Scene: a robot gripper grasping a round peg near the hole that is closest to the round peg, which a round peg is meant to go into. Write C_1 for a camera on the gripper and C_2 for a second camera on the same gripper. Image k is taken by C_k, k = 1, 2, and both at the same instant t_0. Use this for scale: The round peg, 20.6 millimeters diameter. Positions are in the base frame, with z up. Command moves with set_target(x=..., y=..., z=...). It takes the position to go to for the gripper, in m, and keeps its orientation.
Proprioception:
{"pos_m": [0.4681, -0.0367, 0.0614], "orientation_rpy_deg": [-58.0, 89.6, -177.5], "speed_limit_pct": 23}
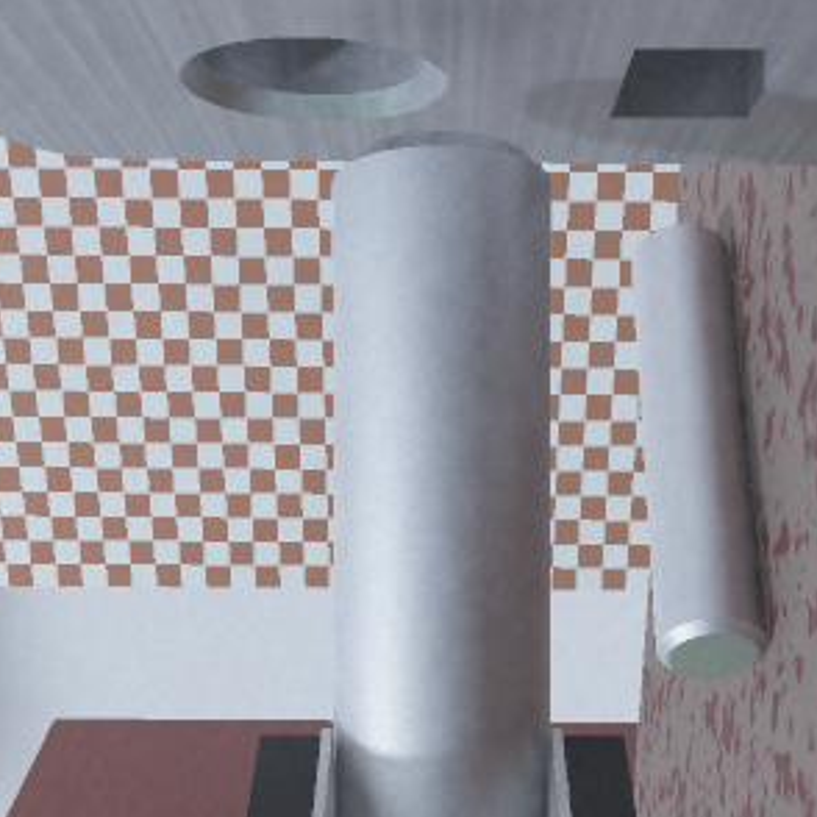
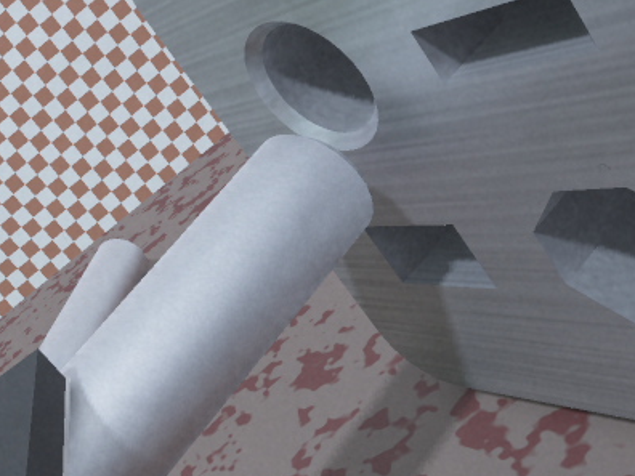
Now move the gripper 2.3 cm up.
set_target(x=0.4681, y=-0.0367, z=0.0844)
